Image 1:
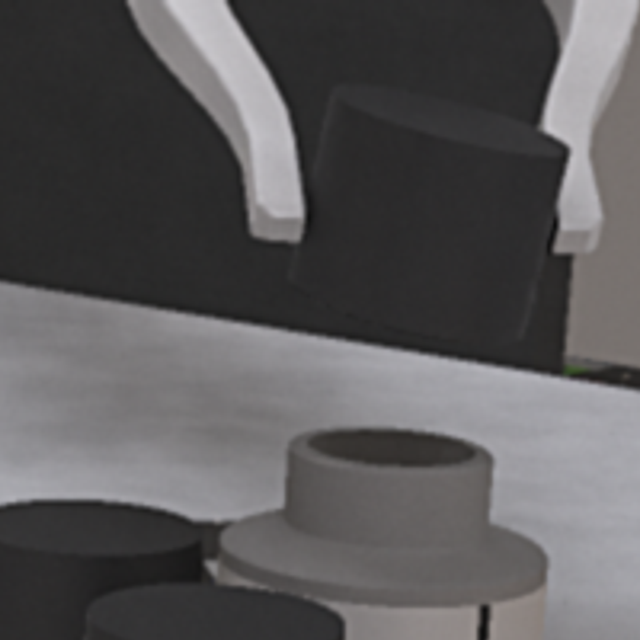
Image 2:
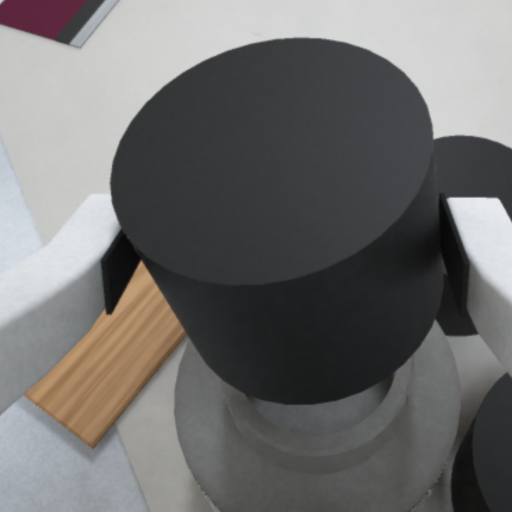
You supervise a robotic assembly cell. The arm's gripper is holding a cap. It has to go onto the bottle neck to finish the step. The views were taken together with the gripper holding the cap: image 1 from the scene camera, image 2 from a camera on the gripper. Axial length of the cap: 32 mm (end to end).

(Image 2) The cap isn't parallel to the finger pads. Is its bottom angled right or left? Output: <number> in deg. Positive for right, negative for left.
9
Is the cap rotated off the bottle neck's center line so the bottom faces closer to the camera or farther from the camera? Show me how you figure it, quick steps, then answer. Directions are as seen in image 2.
If it were straight, the cap would be seen about 27° from end-on
It's seen about 33° from end-on
Its back end leans 33 - 27 = 6° farther from the camera, so its bottom points closer to the camera
So: Closer
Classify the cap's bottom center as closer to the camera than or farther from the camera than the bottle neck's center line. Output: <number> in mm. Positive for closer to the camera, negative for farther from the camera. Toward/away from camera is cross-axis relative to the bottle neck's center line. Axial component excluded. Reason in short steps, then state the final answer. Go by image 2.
Image 2: bottom at [312, 279], bottle neck at [317, 352]
Image 1: bottom at [406, 305], bottle neck at [391, 447]
Let g be the gap along the axis, d the offset away from image 2's camera, and s the offset to the right in image 2
s ≈ -0.3 mm
In image 2 it looks 11.1 mm out along the axis: 0.36 g + 0.93 d = 11.1
In image 1 it looks 23.9 mm out along the axis: 0.98 g - 0.2 d - 0.05 s = 23.9
Solving: g = 24.8 mm, d = 2.3 mm
So: -2.3
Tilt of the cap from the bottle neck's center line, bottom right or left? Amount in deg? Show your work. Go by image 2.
Bottom at [312, 279]
30 mm back along its center line: [272, 154]
If it were straight, that would be at [309, 169]
The difference has a component of 36.0 px left
At about 7.96 px/mm, that's 36.0 / 7.96 = 4.5 mm
Its back end leans asin(4.5 / 30) = 9° that way, so its bottom points right
So: Right, 9°
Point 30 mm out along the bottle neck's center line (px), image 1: [403, 273]
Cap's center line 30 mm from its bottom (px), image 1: [449, 131]
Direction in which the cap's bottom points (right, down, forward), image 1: [-0.24, 0.90, 0.36]
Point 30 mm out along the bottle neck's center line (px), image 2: [314, 276]
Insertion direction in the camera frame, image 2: [-0.02, 0.60, 0.80]
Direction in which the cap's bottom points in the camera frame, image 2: [0.14, 0.66, 0.74]
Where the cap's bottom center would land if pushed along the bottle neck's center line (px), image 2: [315, 341]
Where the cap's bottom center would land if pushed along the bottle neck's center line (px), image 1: [396, 450]
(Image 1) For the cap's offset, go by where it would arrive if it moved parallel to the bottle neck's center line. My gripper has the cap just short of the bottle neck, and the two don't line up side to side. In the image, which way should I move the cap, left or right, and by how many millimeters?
Left, 0.9 mm
